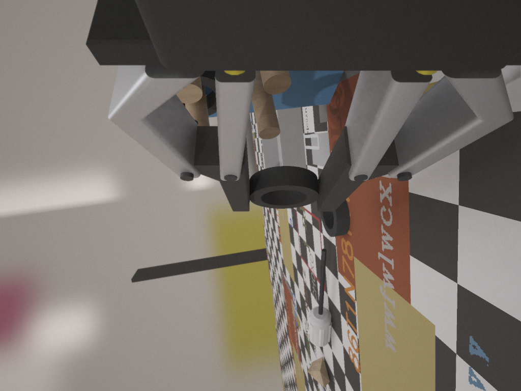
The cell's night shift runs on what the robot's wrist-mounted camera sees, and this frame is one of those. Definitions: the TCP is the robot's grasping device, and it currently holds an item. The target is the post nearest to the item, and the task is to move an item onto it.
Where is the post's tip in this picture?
[269, 133]

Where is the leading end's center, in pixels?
[283, 180]

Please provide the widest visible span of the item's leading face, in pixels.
68

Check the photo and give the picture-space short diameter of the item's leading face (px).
26

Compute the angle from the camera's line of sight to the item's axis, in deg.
67

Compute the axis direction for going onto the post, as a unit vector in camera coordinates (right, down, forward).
[-0.17, -0.93, 0.34]

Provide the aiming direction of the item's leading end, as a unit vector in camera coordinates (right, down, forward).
[0.00, -0.94, 0.35]

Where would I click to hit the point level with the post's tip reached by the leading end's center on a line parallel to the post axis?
[273, 134]

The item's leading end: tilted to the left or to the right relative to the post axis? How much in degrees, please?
10 deg right

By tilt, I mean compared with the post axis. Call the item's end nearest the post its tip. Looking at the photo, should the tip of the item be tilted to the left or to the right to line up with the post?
To the left.

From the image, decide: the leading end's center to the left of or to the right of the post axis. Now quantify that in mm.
1.8 mm right

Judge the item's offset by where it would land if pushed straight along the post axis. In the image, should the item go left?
Yes

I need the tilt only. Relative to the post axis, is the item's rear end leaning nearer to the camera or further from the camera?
Nearer

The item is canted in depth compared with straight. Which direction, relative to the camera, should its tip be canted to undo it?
Toward the camera

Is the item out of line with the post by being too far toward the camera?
No

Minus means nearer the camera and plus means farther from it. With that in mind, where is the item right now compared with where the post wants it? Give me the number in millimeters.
+2.5 mm
